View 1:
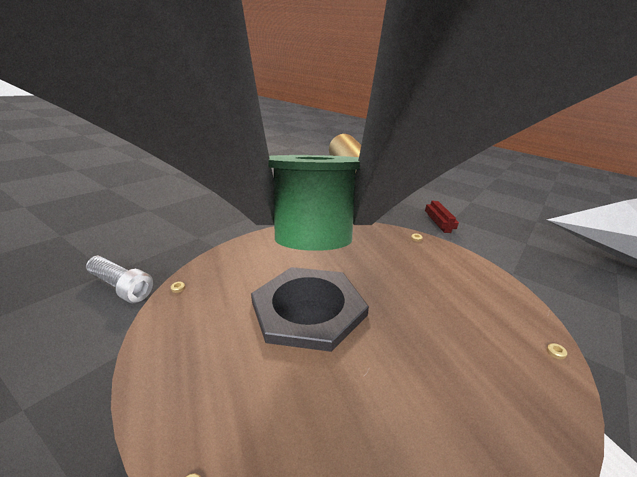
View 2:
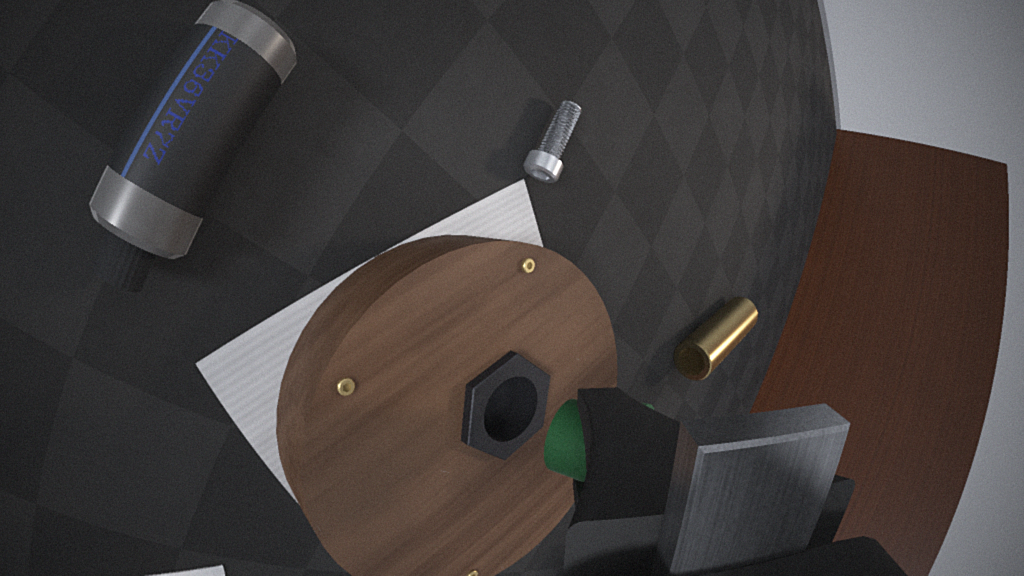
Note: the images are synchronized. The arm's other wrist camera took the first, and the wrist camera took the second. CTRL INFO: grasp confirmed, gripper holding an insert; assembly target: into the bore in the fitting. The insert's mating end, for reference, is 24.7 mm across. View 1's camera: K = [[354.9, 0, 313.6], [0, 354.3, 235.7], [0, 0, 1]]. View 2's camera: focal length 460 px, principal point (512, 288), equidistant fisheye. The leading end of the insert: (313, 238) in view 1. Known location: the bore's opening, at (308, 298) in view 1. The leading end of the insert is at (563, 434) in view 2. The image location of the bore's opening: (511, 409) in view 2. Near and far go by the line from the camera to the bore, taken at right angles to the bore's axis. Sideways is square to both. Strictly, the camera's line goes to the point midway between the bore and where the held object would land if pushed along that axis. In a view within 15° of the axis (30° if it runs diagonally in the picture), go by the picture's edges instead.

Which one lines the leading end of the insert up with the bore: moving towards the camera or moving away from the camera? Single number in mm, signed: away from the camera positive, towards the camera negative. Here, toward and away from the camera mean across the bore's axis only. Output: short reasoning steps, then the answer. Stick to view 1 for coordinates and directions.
View 1: leading end at (313, 238), bore at (308, 298)
View 2: leading end at (563, 434), bore at (511, 409)
Let g be the gap along the axis, d the offset away from view 1's camera, and s the offset to the right in view 1
s ≈ 1.8 mm
In view 1 it looks 19.0 mm out along the axis: 0.76 g + 0.64 d - 0.01 s = 19.0
In view 2 it looks -0.4 mm across the axis (down is positive): -0.64 d + 0.77 s = -0.4
Solving: g = 22.7 mm, d = 2.8 mm
Answer: -2.8

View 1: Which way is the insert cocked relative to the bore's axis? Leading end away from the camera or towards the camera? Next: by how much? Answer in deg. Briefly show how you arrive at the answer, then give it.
If it were straight, the insert would be seen about 59° from end-on
It's seen about 74° from end-on
Its rear end leans 74 - 59 = 15° away from the camera, so its leading end points towards the camera
Answer: Towards, 15 deg

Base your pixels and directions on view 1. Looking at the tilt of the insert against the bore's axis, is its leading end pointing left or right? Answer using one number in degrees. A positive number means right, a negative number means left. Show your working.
Leading end at (313, 238)
20 mm back along its center line: (314, 175)
If it were straight, that would be at (313, 179)
The difference has a component of 1.4 px right
At about 3.36 px/mm, that's 1.4 / 3.36 = 0.4 mm
Its rear end leans asin(0.4 / 20) = 1° that way, so its leading end points left
Answer: -1

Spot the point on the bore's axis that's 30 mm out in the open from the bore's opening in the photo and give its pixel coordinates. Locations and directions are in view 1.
(307, 222)

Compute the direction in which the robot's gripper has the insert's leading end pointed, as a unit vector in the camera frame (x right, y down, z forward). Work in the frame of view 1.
[-0.02, 0.96, 0.27]

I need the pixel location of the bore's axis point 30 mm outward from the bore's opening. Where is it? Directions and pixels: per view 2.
(575, 442)

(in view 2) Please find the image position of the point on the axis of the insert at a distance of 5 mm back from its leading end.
(577, 439)

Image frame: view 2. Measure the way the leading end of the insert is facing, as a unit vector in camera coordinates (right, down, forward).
[-0.82, -0.13, 0.56]

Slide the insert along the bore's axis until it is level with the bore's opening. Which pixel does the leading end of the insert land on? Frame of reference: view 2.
(517, 411)

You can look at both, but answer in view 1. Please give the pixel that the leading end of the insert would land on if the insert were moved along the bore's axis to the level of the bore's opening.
(313, 293)
